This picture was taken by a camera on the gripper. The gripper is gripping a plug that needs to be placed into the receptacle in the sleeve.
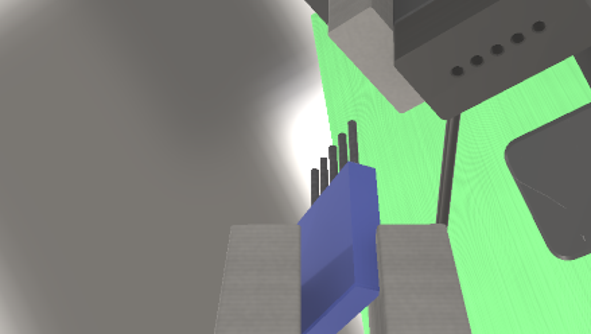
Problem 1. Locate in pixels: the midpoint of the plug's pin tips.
(332, 147)

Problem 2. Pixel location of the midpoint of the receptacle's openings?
(497, 50)

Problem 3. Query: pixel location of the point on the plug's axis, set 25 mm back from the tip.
(337, 291)

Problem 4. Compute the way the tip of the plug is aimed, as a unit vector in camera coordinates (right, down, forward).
[-0.01, -0.72, 0.70]

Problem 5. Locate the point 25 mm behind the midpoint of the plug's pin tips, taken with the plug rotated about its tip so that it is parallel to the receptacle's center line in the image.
(321, 273)

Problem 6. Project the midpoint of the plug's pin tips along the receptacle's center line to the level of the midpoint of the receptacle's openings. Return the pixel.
(334, 132)

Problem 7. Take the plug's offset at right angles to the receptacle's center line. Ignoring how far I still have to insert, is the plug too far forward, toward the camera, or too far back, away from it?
It's too far back.

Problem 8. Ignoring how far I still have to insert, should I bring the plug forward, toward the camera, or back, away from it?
I should bring it forward.

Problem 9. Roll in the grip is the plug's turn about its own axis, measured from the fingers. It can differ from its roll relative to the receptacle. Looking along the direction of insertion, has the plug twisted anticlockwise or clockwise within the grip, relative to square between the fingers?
clockwise

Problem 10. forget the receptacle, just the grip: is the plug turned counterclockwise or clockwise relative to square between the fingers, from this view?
clockwise

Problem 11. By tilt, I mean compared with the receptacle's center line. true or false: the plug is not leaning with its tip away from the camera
true

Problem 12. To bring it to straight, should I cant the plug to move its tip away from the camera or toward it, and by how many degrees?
Tip away from the camera, 10.7°

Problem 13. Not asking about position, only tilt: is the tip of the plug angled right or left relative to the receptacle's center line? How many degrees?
Left, 4.0°

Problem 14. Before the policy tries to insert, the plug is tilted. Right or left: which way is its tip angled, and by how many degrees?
Left, 4.0 degrees

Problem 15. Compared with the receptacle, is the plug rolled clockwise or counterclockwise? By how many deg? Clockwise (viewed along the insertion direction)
Counterclockwise, 26.0°

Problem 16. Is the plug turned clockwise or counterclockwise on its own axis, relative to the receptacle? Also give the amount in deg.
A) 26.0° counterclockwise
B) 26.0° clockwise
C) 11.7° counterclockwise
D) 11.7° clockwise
A

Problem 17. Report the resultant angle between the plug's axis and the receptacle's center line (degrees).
11.4°
